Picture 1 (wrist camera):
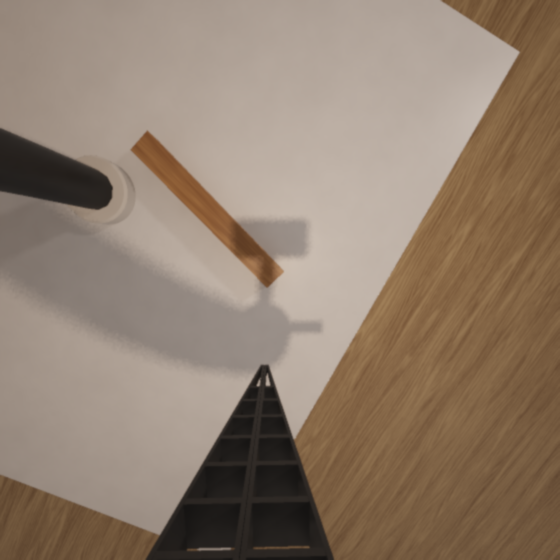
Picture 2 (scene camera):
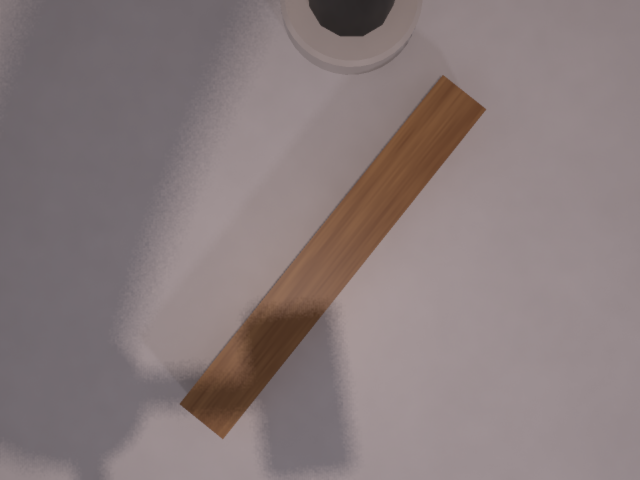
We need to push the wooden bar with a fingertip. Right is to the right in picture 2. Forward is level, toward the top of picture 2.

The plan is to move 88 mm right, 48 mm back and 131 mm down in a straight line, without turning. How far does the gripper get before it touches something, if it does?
All the way
